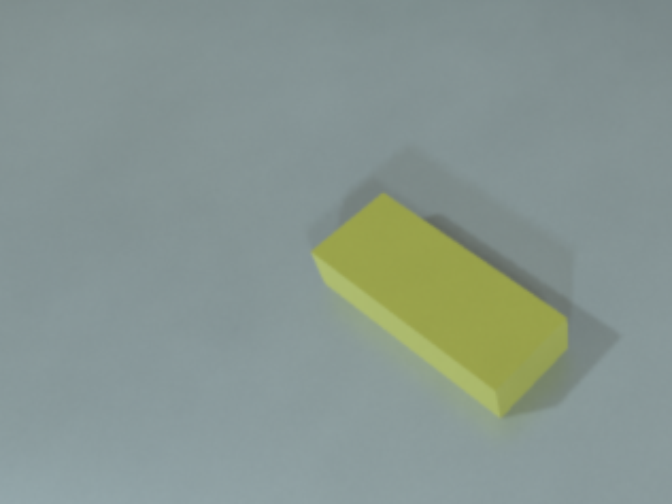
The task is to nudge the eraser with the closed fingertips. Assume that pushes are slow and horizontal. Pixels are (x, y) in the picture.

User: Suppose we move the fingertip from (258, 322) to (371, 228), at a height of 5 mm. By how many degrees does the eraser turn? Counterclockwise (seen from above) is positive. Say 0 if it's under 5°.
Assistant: -31
